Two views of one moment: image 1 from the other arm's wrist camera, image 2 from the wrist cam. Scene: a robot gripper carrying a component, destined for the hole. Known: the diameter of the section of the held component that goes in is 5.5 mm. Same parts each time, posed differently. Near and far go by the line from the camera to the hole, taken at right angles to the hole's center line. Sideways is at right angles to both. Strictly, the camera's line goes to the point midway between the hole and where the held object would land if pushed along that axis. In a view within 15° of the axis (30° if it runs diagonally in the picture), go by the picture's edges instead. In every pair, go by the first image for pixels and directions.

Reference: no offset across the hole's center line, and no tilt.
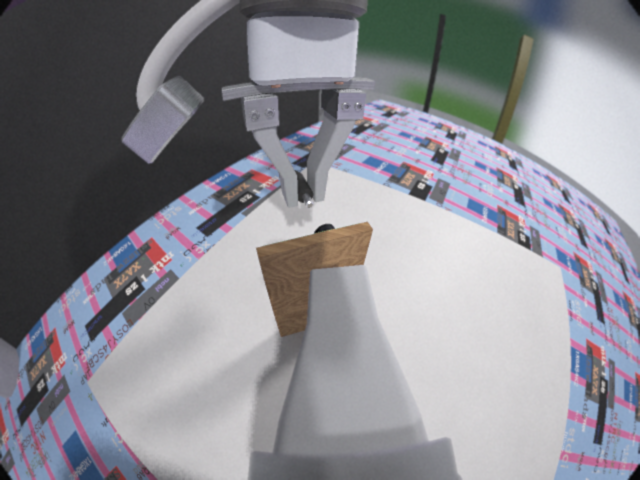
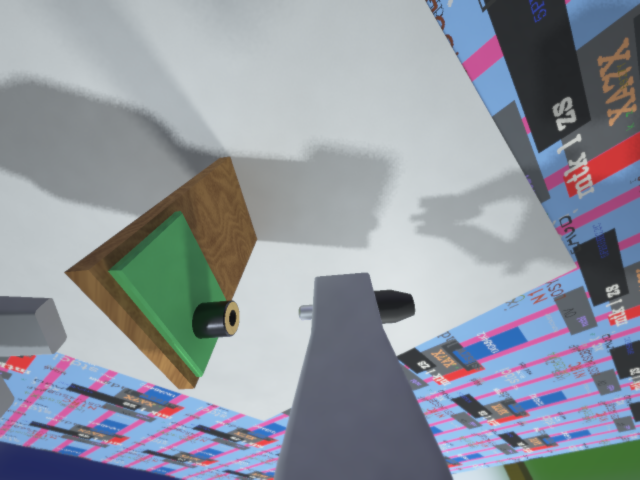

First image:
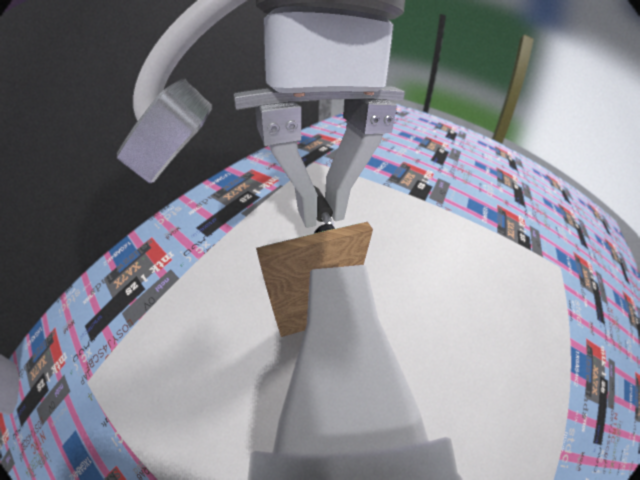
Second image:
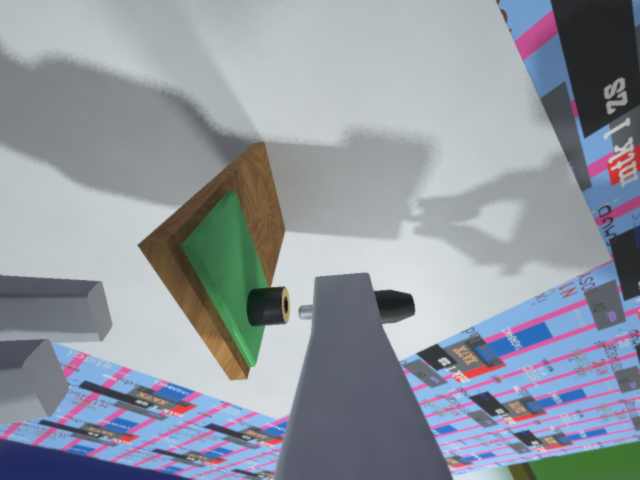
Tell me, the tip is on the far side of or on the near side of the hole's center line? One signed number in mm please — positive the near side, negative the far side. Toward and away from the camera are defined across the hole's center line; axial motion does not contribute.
-2.8
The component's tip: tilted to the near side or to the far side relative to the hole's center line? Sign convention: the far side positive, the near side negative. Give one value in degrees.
0
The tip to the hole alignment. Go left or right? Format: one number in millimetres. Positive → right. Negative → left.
-5.1
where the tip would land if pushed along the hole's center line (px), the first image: (333, 230)
